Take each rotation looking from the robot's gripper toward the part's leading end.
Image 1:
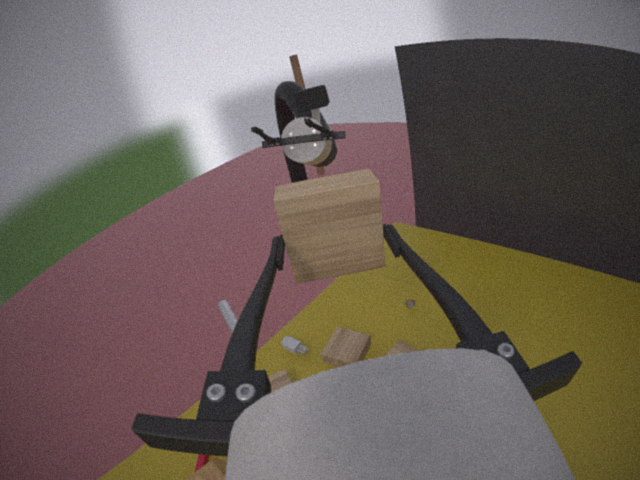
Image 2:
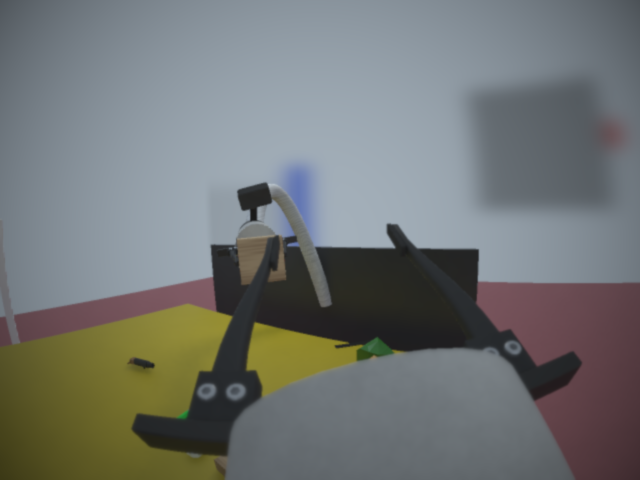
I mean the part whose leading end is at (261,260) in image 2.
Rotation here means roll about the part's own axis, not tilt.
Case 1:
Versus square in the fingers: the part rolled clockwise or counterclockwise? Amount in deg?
5° counterclockwise
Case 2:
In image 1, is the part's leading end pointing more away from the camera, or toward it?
Away
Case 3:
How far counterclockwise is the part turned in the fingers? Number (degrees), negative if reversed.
5
